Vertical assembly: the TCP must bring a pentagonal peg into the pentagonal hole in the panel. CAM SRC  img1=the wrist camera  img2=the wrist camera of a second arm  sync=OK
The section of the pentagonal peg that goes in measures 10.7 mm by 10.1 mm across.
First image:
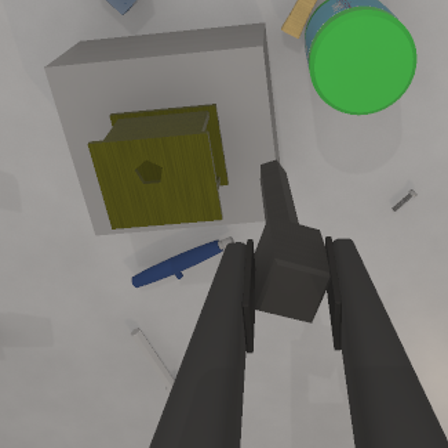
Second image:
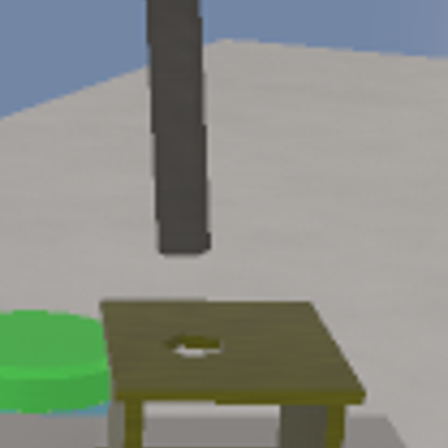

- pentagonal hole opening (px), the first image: (149, 172)
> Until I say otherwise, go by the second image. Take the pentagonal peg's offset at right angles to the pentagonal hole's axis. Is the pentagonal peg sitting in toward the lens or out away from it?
out
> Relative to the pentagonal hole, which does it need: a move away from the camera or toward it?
toward
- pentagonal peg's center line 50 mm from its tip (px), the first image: (283, 235)
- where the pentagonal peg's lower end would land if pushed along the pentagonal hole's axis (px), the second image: (183, 266)
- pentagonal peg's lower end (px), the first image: (271, 172)
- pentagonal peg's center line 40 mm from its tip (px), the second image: (174, 48)
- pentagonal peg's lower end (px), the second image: (183, 251)
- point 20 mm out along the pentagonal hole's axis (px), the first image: (137, 198)
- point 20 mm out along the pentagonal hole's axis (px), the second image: (200, 229)
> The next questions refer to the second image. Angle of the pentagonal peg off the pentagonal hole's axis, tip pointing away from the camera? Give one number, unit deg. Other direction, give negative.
-4
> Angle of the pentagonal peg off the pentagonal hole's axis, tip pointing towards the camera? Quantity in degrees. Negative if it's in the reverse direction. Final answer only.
4
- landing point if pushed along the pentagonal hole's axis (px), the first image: (271, 168)
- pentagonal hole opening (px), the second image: (194, 345)
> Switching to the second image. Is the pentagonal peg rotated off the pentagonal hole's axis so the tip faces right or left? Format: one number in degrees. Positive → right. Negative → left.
5
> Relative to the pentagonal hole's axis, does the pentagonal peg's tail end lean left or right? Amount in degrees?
left, 5°
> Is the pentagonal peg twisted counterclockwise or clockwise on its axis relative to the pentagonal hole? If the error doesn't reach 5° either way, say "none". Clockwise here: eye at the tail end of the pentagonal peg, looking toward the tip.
clockwise
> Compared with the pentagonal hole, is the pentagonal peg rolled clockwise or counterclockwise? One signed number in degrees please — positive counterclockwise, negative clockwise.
-25
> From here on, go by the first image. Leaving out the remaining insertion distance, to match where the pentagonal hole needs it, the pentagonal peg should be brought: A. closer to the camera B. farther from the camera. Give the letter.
B
